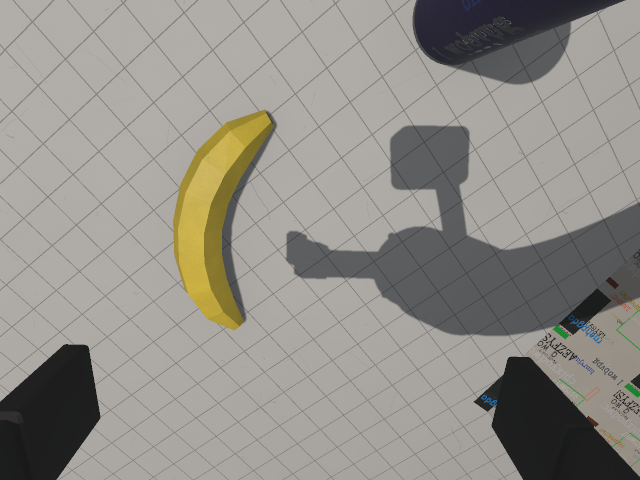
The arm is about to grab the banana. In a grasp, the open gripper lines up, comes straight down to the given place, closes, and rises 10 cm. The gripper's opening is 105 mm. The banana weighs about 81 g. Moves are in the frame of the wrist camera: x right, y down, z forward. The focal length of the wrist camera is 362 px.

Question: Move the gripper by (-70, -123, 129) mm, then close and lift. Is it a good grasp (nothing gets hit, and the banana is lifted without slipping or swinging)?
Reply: No
